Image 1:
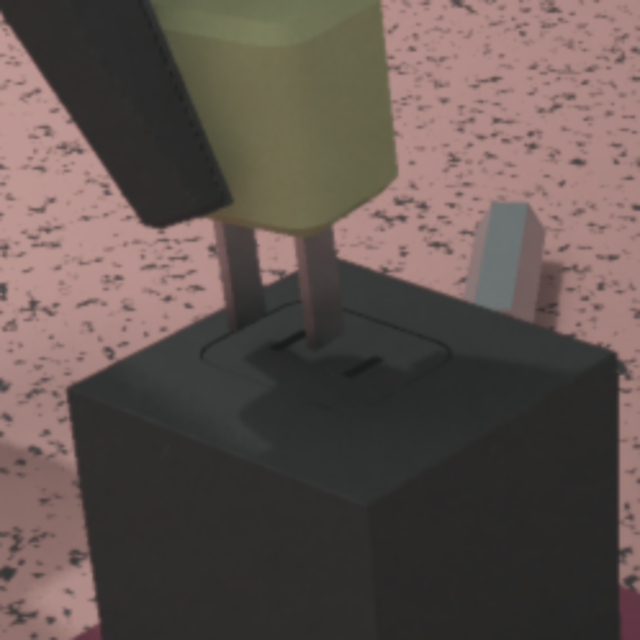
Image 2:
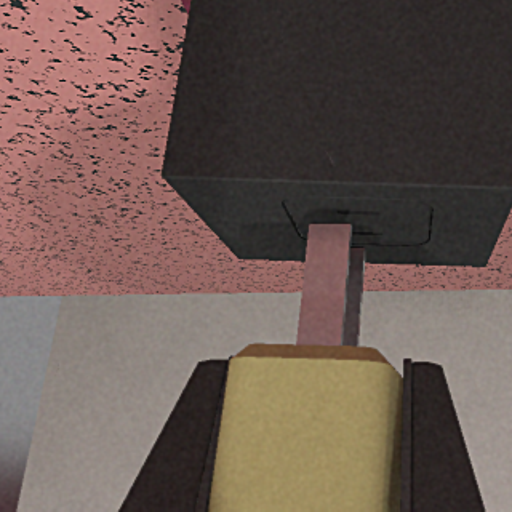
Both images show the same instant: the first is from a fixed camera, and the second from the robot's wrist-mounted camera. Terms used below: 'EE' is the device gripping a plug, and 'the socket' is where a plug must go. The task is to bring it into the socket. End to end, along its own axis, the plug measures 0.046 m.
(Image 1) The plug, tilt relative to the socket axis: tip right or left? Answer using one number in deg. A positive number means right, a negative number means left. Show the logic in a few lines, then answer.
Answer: Tip at (287, 333)
30 mm back along its center line: (258, 112)
If it were straight, that would be at (268, 113)
The difference has a component of 9.8 px left
At about 8.15 px/mm, that's 9.8 / 8.15 = 1.2 mm
Its rear end leans asin(1.2 / 30) = 2° that way, so its tip points right
Answer: 2
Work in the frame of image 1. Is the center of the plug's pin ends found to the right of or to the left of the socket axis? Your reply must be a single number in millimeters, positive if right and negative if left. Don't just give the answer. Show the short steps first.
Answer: Tip at (287, 333), socket at (326, 353)
Gap along the axis ≈ 3.1 mm
Pushed straight in, it lands at (289, 354)
Its miss has a component of 37.3 px left
Scale that way ≈ 7.68 px/mm
Offset = 37.3 / 7.68 = 4.9 mm
Answer: -4.9
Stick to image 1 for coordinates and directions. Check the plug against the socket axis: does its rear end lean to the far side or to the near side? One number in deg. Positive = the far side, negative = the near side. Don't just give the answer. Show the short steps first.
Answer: If it were straight, the plug would be seen about 64° from end-on
It's seen about 65° from end-on
Its rear end leans 65 - 64 = 1° to the far side, so its tip points to the near side
Answer: 1
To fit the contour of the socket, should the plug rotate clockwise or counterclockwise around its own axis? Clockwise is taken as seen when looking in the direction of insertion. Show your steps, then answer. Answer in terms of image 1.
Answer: Across its tip, its midline runs from (243, 322) to (331, 343)
Matched to the socket, that would run from (247, 320) to (327, 345)
So it's rolled about 7° counterclockwise
Answer: Clockwise
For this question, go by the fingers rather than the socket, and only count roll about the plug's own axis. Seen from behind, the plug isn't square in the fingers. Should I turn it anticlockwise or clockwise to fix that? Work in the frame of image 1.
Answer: clockwise
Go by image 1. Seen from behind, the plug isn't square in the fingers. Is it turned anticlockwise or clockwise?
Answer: anticlockwise
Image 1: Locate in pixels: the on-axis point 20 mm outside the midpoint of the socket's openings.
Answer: (315, 211)
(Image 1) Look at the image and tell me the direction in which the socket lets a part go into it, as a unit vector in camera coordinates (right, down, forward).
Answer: [-0.01, 0.82, 0.58]
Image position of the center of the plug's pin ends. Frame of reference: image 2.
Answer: (339, 235)
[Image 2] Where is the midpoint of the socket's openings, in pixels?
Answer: (361, 223)
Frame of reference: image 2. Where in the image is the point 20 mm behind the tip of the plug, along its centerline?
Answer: (327, 366)
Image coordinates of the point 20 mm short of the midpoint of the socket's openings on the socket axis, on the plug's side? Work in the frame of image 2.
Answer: (353, 349)
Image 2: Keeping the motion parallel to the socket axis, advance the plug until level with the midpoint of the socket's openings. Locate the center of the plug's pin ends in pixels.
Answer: (340, 216)
